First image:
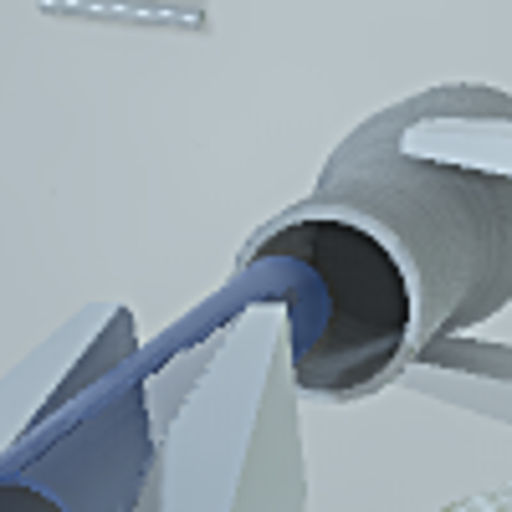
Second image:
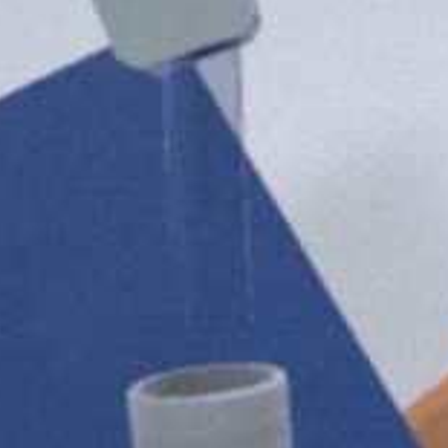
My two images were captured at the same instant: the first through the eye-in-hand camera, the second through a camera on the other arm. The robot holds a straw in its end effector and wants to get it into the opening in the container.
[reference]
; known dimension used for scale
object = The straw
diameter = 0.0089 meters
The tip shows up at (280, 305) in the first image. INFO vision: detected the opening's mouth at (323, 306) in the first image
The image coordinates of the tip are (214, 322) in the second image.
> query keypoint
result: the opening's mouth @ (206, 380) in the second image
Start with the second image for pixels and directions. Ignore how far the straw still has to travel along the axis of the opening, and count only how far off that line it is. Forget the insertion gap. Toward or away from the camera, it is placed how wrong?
Too far away from the camera

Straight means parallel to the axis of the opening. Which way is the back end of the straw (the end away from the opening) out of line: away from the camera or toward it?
Toward it

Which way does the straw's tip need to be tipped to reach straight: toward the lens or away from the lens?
Toward the lens, by 3°.

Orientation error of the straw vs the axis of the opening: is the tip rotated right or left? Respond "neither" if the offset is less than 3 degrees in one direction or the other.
neither

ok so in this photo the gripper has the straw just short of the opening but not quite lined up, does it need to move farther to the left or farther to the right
farther to the left

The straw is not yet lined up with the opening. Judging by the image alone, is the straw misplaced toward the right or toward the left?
Toward the right

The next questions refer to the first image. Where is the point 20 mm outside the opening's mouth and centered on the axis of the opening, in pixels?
(269, 352)

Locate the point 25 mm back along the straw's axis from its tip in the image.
(216, 363)

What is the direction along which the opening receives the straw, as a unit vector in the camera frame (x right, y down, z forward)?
[0.01, -0.24, 0.97]

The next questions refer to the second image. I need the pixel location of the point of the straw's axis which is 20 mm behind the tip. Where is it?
(205, 151)

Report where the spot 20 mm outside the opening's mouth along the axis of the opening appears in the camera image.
(193, 208)

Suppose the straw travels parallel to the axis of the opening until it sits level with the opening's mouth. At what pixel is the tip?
(219, 375)

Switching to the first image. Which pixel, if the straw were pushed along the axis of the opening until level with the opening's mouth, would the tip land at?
(297, 292)

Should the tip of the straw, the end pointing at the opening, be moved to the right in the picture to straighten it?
Yes

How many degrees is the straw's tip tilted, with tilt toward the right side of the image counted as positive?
-3°
